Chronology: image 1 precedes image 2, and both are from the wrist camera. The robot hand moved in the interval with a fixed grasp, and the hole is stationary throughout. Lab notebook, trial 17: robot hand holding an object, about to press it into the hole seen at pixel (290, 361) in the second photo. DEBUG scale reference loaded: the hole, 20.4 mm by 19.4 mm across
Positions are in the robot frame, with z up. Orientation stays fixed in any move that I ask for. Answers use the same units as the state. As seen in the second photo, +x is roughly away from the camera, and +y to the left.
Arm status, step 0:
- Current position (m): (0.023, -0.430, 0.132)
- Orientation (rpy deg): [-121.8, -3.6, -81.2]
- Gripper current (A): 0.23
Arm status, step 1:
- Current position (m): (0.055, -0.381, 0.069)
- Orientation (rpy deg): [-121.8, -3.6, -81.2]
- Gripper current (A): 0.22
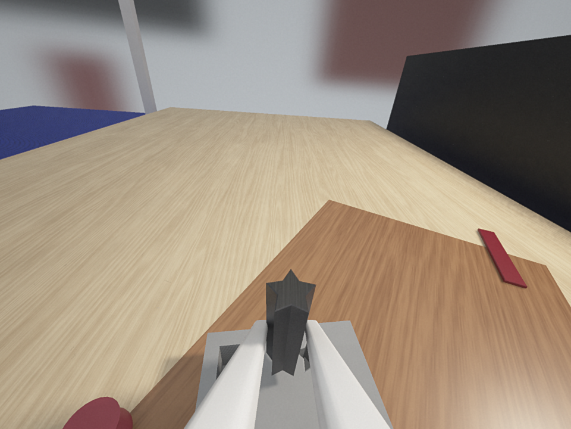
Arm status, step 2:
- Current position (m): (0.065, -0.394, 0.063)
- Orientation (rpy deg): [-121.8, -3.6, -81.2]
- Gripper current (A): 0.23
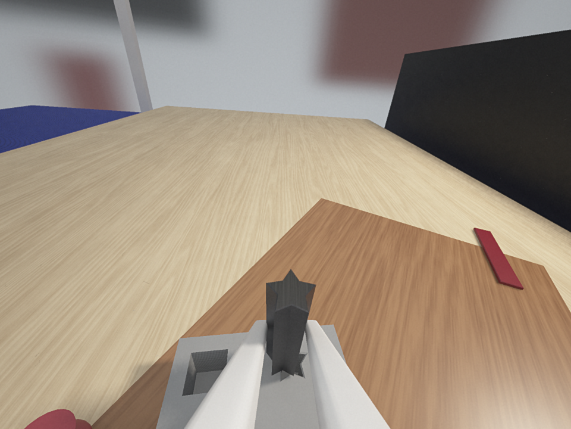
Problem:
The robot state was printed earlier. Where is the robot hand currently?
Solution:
(0.065, -0.394, 0.063)

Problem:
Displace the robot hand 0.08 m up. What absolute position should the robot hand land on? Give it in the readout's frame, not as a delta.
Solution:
(0.065, -0.394, 0.143)

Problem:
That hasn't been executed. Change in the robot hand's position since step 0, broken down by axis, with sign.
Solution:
(0.042, 0.036, -0.069)

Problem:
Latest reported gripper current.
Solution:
0.23 A
